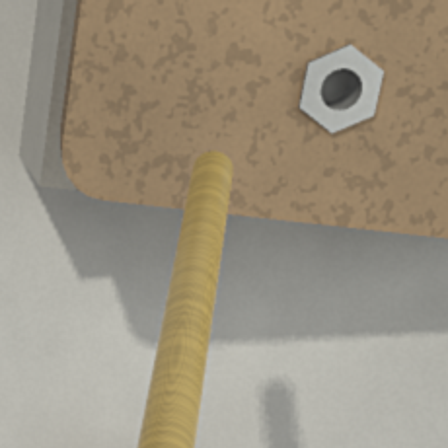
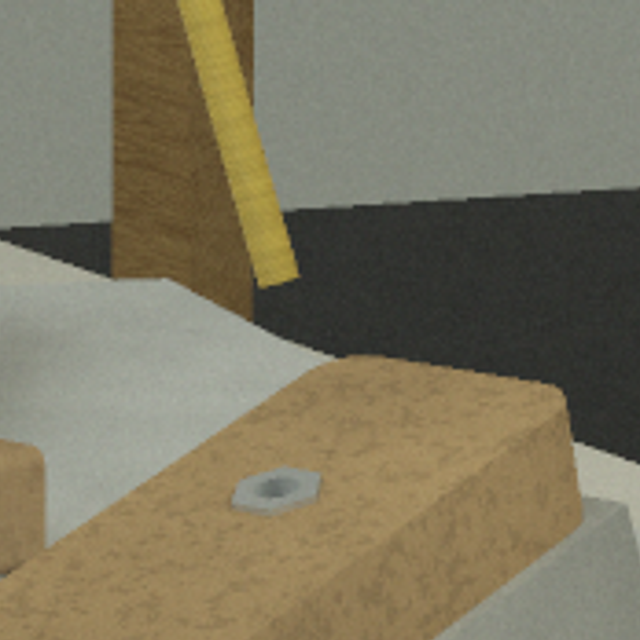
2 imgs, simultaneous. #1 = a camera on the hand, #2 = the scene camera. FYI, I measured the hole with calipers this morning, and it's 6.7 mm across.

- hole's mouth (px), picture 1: (341, 89)
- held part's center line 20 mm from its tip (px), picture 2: (240, 146)
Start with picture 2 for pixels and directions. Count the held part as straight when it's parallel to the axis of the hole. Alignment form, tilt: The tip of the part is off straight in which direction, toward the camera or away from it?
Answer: The tip is off straight by 16° toward the camera.
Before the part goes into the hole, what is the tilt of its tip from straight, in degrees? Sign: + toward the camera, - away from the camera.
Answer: +16°
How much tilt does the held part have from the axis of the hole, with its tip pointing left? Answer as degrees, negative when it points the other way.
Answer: -5
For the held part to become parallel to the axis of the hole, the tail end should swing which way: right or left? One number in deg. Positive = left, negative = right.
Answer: -5
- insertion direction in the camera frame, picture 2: [0.13, 0.84, 0.52]
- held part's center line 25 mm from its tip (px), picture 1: (200, 244)
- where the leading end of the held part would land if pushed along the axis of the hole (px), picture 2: (304, 413)
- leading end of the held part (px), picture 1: (212, 170)
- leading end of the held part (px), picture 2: (278, 280)
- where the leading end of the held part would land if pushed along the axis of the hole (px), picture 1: (196, 147)
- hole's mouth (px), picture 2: (276, 487)
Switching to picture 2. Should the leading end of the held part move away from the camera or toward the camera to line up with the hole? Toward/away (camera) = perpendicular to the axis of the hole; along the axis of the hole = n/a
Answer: toward
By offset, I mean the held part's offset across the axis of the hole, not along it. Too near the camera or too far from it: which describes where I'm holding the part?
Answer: Too far from it.
